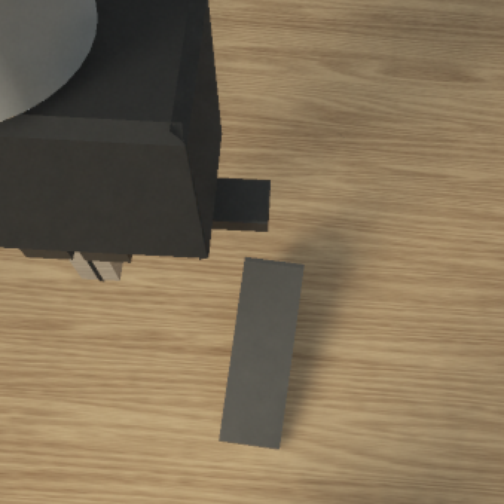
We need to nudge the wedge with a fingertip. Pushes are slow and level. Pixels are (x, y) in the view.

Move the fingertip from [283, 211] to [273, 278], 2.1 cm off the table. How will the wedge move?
It slides along with almost no turn.
